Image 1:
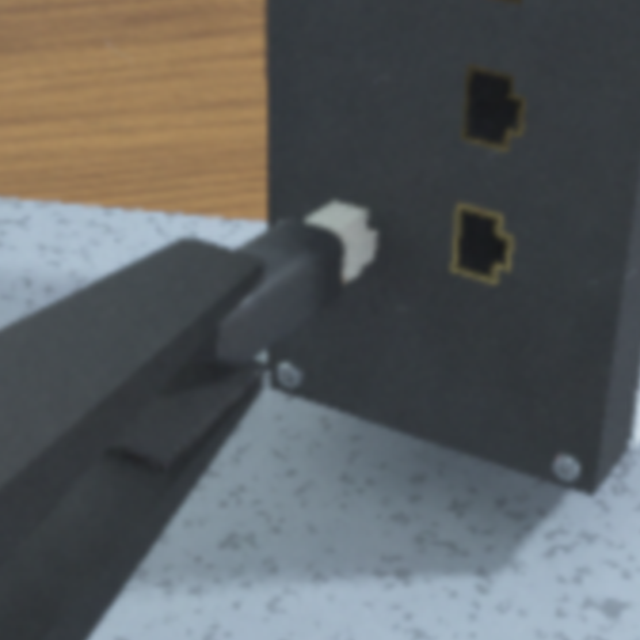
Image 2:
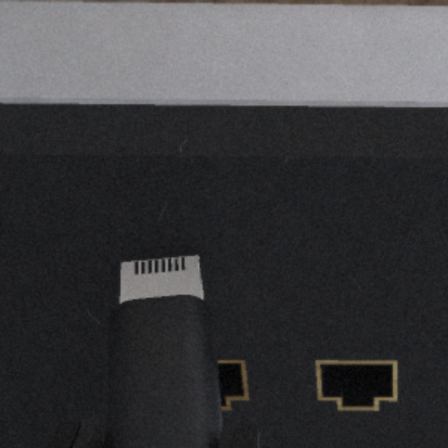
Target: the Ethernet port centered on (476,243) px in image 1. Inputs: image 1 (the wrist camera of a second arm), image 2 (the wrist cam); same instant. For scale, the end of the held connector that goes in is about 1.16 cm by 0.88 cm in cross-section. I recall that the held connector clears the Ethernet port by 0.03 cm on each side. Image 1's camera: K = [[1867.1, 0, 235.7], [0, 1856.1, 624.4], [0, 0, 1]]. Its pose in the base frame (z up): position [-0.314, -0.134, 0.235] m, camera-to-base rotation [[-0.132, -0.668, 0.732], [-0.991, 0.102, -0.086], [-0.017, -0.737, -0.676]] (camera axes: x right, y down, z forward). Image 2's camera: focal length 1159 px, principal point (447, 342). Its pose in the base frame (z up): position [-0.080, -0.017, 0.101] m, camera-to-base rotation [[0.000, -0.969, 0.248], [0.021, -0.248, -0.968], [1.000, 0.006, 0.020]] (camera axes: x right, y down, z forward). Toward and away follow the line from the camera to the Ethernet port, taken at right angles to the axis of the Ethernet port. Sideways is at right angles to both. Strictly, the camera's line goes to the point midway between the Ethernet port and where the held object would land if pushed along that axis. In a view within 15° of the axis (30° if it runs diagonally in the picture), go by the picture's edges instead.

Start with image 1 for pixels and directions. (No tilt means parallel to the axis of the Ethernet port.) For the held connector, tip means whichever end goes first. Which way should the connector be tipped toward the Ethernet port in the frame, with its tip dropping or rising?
rising

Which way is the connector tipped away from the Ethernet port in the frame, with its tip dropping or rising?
dropping

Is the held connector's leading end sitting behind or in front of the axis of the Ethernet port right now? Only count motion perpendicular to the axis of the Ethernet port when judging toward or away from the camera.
Behind

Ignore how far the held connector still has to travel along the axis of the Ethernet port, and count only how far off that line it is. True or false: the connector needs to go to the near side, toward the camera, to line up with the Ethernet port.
True

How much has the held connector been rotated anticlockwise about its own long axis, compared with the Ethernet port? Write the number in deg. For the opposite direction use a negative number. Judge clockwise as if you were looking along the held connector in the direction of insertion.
-0.1

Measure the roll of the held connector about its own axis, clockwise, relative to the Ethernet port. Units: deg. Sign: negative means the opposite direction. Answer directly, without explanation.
0.1

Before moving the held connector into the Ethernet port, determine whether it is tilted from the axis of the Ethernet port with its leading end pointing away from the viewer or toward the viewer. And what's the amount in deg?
Away, 9.6°

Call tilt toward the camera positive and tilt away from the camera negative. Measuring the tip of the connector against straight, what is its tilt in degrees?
-9.6°
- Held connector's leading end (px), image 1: (348, 237)
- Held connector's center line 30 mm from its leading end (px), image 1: (267, 288)
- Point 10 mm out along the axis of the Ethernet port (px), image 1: (451, 270)
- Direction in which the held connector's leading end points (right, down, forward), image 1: [0.49, -0.44, 0.75]
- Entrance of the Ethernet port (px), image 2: (206, 379)
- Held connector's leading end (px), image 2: (162, 275)
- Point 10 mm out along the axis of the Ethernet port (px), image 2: (197, 418)
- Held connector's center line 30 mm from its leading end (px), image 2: (165, 399)
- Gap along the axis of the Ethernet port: 3 mm
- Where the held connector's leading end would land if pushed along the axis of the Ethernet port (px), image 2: (166, 263)
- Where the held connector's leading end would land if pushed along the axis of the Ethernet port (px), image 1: (357, 228)
